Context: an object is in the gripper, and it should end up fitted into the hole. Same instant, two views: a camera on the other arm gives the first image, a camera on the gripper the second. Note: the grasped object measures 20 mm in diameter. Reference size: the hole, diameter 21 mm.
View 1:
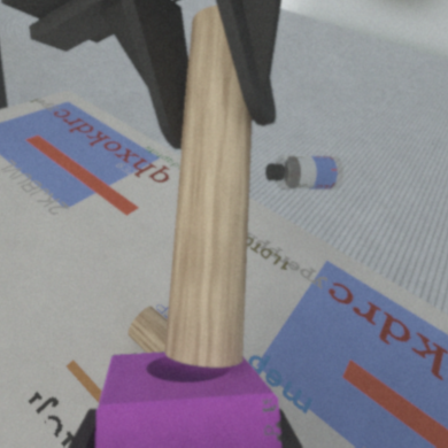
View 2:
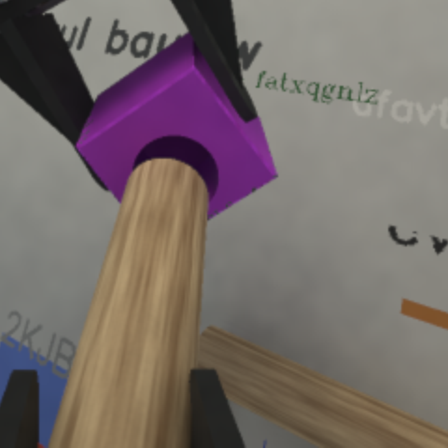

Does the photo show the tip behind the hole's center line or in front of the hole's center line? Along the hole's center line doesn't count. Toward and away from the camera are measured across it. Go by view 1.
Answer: Behind
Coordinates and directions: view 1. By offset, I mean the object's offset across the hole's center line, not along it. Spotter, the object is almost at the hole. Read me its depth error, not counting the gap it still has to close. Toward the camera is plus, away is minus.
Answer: -2.7 mm
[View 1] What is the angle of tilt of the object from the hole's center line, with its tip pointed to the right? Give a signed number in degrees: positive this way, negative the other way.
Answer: -6
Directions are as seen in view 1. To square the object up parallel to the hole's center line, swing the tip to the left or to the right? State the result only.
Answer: Right
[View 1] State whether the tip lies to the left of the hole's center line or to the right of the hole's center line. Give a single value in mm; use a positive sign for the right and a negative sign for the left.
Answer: 3.8
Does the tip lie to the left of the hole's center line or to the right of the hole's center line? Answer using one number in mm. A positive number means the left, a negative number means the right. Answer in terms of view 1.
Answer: -3.8
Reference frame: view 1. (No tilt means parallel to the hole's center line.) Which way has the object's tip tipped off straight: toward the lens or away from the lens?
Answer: Toward the lens, by 2°.
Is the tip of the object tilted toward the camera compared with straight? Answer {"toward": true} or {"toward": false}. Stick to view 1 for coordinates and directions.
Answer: {"toward": true}
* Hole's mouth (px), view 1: (188, 366)
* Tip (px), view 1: (203, 354)
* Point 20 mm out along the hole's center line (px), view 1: (186, 282)
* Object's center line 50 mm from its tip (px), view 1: (215, 163)
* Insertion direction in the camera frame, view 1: [0.02, 0.98, -0.19]
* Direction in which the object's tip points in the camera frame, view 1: [-0.08, 0.97, -0.22]
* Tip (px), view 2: (166, 195)
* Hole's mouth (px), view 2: (175, 176)
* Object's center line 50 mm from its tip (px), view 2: (135, 368)
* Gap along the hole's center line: 1.9 mm
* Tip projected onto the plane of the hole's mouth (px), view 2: (166, 192)
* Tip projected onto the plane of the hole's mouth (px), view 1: (203, 362)
